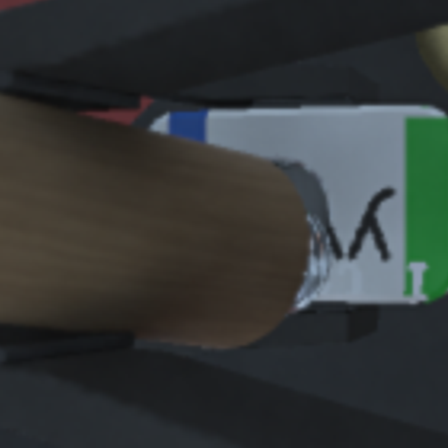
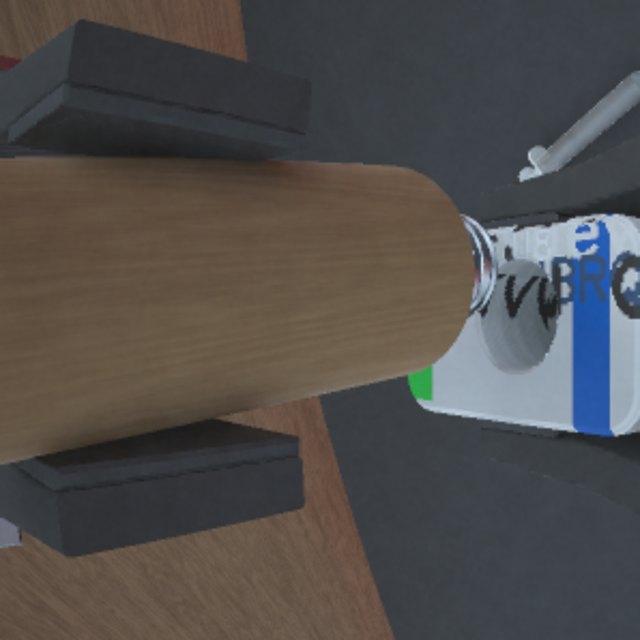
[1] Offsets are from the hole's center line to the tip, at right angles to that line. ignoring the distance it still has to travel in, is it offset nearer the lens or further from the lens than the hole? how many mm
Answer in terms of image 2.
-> further from the lens, 4 mm
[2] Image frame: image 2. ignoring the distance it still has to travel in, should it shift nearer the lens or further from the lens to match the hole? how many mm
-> nearer the lens, 4 mm
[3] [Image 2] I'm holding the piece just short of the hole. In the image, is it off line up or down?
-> up
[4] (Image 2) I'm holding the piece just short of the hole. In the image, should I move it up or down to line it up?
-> down
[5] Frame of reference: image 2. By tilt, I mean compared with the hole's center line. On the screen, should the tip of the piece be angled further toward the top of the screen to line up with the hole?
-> No
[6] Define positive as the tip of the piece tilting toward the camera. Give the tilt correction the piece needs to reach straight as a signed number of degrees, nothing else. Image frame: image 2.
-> 18
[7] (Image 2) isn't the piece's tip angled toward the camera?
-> no
